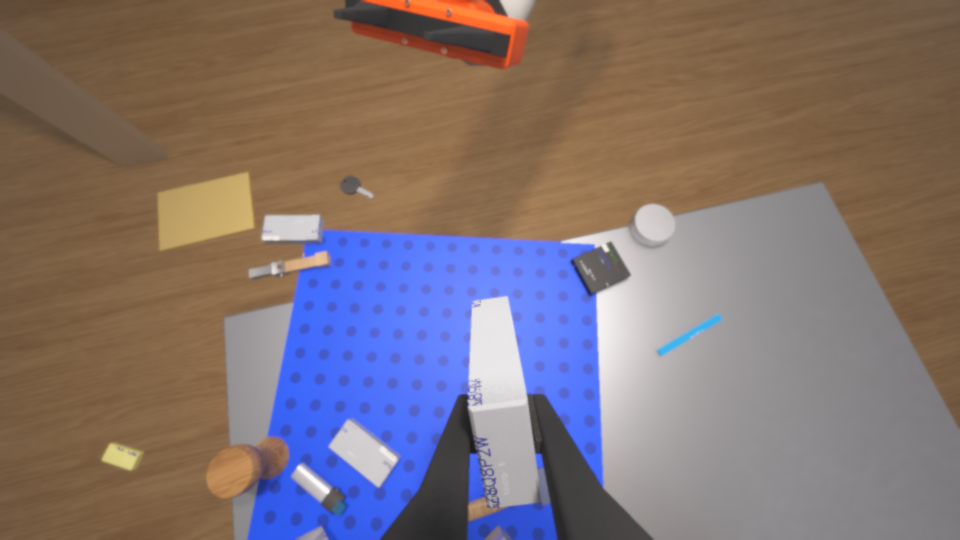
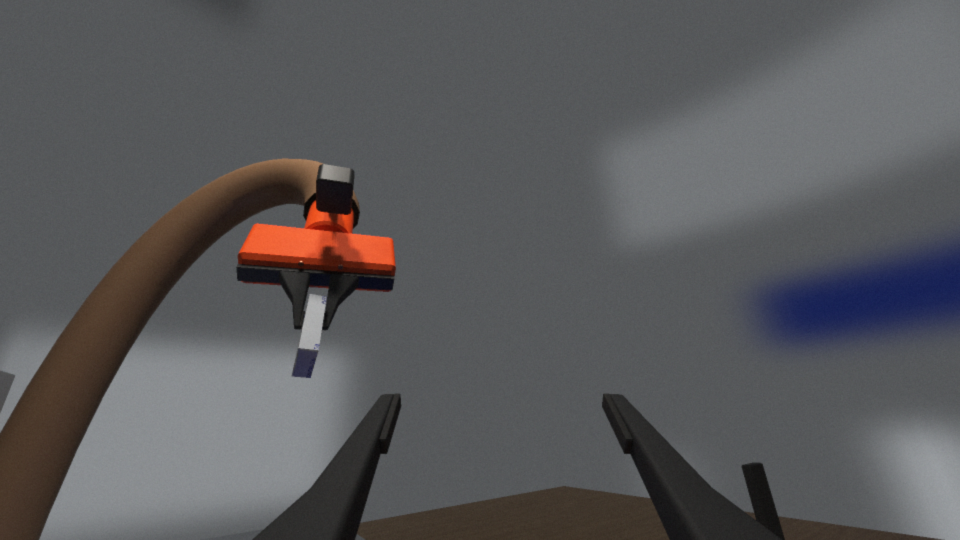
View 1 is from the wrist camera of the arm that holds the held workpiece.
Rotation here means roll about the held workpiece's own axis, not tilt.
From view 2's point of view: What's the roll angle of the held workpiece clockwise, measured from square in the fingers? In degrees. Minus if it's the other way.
9
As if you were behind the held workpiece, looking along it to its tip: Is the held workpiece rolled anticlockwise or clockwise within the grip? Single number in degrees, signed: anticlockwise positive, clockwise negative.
9
